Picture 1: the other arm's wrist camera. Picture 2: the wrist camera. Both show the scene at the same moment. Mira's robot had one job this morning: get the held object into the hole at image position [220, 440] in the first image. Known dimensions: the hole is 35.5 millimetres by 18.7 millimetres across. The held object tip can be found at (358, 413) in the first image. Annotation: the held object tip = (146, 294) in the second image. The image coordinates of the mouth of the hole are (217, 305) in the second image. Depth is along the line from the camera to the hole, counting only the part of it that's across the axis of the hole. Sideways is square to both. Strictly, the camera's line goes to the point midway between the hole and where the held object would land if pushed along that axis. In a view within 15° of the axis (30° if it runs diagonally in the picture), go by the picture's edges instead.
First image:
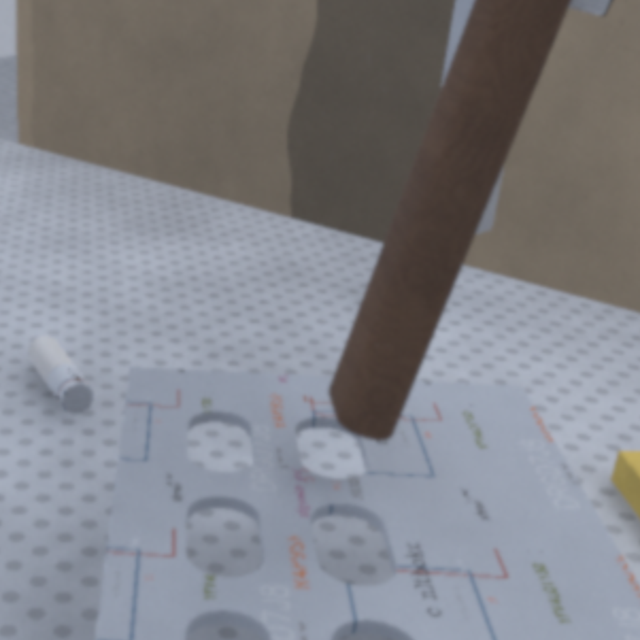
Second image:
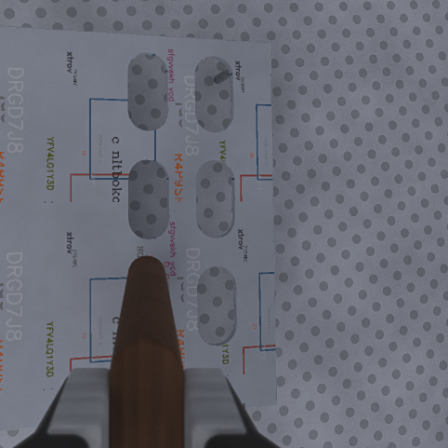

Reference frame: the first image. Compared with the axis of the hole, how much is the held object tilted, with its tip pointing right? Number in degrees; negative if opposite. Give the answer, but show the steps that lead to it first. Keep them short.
Tip at (358, 413)
50 mm back along its center line: (426, 240)
If it were straight, that would be at (383, 237)
The difference has a component of 44.5 px right
At about 4.12 px/mm, that's 44.5 / 4.12 = 10.8 mm
Its back end leans asin(10.8 / 50) = 12° that way, so its tip points left
So: -12

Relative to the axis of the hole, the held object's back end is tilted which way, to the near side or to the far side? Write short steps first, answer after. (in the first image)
If it were straight, the held object would be seen about 63° from end-on
It's seen about 69° from end-on
Its back end leans 69 - 63 = 6° to the far side, so its tip points to the near side
So: far side

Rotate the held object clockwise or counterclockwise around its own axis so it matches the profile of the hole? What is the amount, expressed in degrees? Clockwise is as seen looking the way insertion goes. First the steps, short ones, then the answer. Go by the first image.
Across its tip, its midline runs from (333, 407) to (384, 420)
Matched to the hole, that would run from (333, 407) to (384, 420)
So it's rolled about 0°
So: 0 degrees

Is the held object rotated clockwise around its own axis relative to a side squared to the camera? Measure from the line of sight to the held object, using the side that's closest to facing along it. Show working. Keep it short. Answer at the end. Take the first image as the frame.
Across its tip, its midline runs from (333, 407) to (384, 420)
Square to the camera, that would run from (333, 404) to (384, 423)
So it's rolled about 16° counterclockwise
So: no

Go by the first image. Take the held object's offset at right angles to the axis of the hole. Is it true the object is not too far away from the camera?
Yes

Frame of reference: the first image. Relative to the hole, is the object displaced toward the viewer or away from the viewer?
Toward the viewer
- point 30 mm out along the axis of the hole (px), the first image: (227, 344)
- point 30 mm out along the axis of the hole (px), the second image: (242, 318)
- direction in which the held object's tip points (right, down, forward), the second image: [0.00, 0.00, 1.00]
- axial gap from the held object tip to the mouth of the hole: 15.3 mm
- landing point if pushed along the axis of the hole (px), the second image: (138, 289)
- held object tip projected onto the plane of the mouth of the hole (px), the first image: (351, 462)

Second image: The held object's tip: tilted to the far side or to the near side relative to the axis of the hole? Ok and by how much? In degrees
far side, 10 degrees
